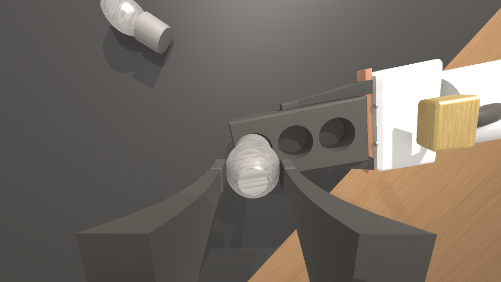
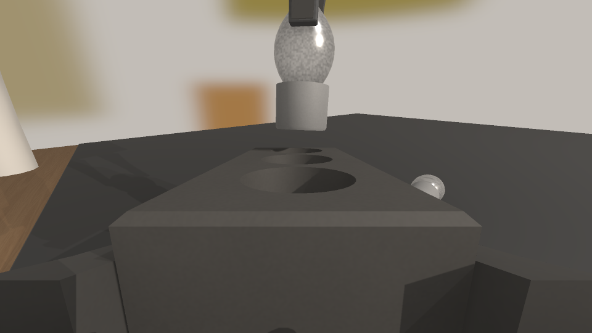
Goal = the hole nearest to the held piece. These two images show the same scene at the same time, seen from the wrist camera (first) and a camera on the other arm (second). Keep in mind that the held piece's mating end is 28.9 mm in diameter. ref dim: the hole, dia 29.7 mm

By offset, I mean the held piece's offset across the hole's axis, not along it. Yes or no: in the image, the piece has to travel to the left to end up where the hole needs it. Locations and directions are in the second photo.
Yes
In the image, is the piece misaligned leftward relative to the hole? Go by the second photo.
No
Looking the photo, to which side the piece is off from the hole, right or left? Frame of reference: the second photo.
Right
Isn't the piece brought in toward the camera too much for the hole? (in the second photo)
No
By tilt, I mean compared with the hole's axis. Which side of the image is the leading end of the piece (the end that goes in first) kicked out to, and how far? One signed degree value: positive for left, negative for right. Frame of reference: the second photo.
2°
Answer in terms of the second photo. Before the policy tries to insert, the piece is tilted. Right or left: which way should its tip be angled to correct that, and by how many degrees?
Right, 2 degrees
